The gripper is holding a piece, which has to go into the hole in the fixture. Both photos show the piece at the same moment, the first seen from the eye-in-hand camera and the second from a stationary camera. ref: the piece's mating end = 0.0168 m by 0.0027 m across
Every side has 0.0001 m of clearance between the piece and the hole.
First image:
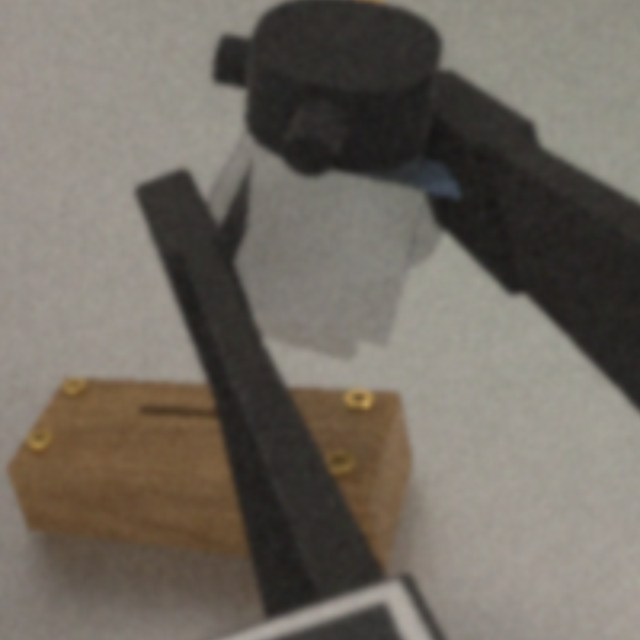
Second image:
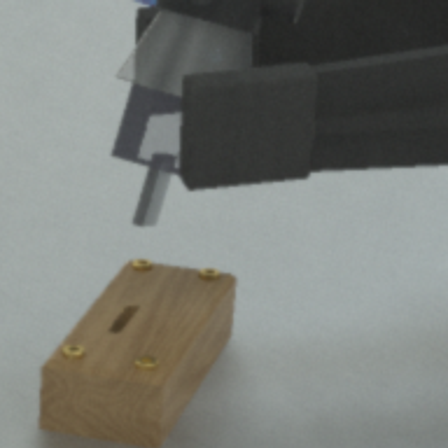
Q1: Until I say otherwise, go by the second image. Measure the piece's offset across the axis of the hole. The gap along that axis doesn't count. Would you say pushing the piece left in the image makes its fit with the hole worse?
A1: No
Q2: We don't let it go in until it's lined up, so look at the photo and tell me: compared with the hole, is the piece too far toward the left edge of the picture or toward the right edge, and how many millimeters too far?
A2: Toward the right edge, 3.3 mm
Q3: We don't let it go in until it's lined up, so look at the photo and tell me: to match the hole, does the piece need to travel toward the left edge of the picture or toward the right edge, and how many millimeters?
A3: Toward the left edge, 3.3 mm
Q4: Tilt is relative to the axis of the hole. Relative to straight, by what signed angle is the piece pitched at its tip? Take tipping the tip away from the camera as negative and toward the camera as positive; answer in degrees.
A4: +15°
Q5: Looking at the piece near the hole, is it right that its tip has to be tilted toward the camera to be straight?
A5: No
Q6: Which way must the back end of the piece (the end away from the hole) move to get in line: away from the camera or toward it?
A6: Toward it
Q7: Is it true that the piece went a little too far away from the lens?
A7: Yes
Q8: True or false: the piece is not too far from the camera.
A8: False
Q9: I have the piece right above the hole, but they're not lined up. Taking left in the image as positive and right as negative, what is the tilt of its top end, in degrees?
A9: -13°
